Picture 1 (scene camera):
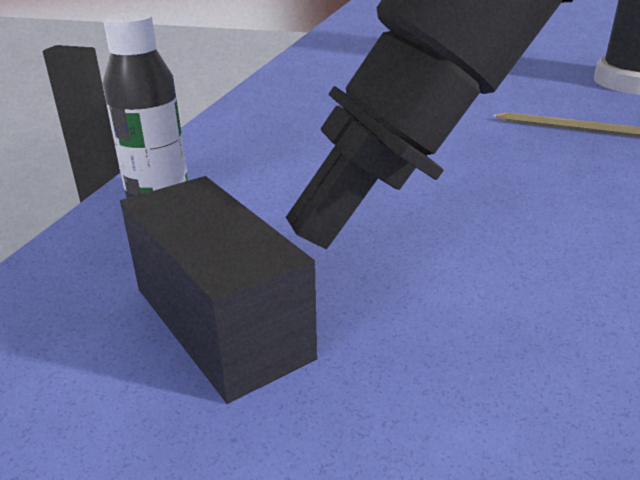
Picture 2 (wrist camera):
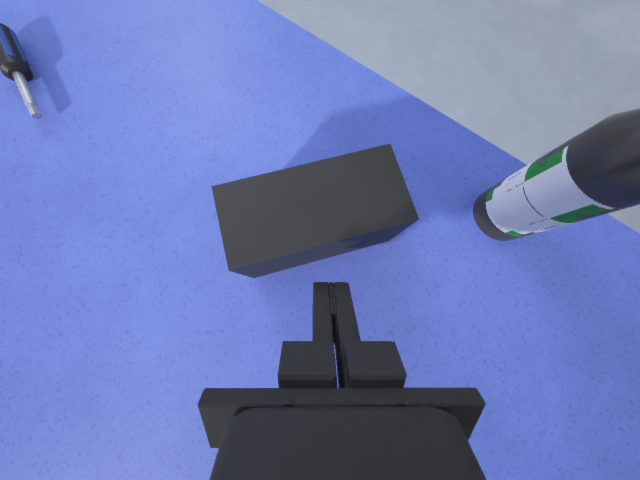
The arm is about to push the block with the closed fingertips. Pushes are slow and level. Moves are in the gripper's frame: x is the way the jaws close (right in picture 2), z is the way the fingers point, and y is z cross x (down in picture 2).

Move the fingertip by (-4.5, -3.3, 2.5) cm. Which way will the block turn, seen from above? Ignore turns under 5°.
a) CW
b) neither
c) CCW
a

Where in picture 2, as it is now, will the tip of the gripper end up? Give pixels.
(255, 226)
